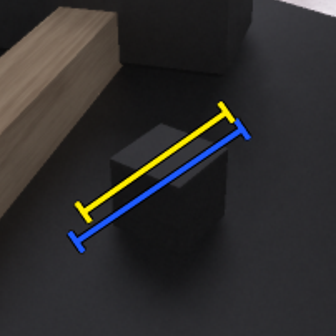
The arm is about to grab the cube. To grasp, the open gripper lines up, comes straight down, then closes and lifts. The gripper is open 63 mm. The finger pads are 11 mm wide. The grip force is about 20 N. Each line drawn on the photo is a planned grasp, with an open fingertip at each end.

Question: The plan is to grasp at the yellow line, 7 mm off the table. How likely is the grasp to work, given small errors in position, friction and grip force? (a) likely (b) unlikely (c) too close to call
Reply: b
